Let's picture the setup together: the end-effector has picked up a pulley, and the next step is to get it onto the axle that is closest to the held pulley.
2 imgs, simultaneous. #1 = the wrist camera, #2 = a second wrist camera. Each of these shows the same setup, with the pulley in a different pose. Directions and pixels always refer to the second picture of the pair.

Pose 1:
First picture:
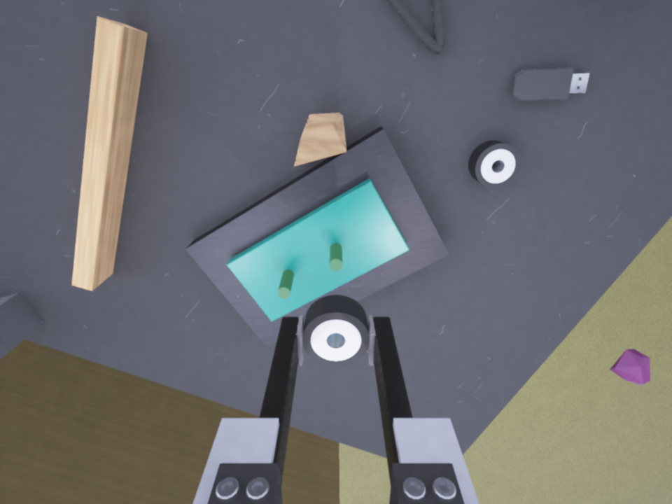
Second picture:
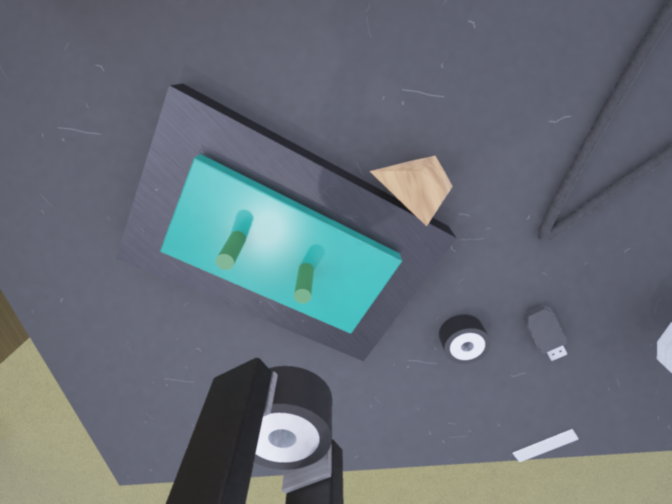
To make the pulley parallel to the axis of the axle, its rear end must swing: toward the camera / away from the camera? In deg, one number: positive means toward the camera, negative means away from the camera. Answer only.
0
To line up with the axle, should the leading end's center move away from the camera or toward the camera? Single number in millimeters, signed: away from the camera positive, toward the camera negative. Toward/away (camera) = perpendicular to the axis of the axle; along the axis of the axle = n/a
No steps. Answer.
0
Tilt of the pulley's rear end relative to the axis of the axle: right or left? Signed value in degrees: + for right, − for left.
0
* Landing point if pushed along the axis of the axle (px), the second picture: x=302, y=296
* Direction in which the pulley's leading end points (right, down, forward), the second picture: [0.00, -0.46, 0.89]
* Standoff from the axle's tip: 64 mm

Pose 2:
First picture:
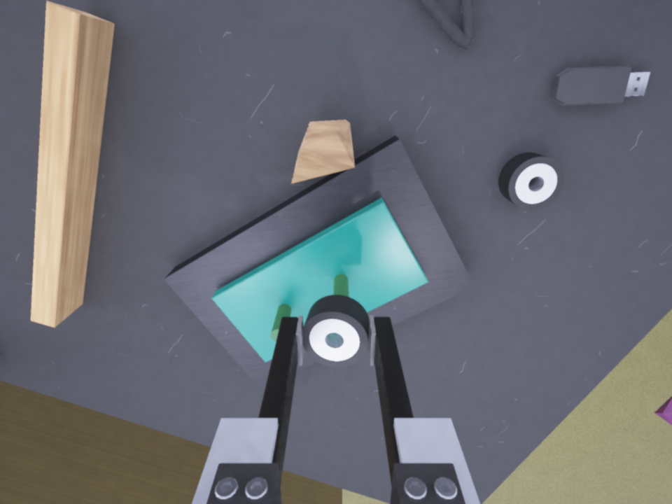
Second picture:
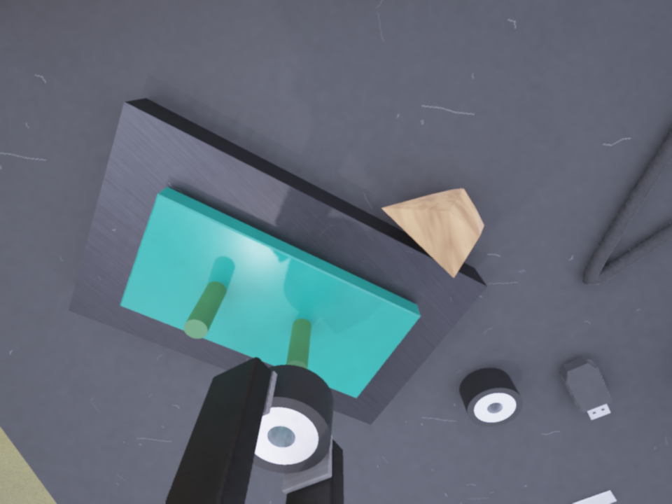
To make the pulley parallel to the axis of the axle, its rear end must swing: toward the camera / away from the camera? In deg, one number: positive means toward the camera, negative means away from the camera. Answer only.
-6
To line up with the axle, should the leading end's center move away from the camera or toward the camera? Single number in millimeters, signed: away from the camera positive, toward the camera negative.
1
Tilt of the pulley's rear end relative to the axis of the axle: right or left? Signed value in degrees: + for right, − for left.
-4
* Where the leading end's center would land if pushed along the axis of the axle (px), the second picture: x=294, y=366
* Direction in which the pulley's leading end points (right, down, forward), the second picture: [0.05, -0.35, 0.94]
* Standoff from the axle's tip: 16 mm
